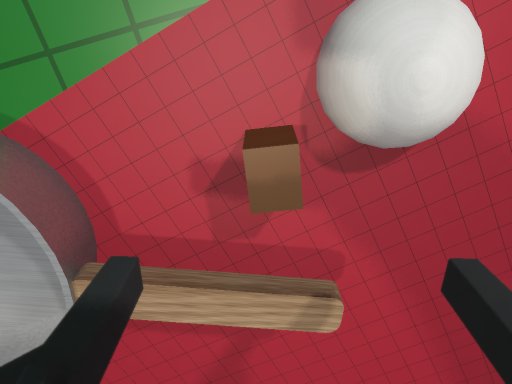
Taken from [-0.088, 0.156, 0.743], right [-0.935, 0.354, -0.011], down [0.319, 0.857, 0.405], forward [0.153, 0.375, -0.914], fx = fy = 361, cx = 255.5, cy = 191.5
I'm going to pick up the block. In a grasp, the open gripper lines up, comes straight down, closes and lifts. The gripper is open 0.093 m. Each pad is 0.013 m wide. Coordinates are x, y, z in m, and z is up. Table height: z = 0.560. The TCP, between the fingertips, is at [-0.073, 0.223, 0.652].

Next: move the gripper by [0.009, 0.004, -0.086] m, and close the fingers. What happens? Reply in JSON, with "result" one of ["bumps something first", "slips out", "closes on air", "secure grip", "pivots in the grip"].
{"result": "secure grip"}
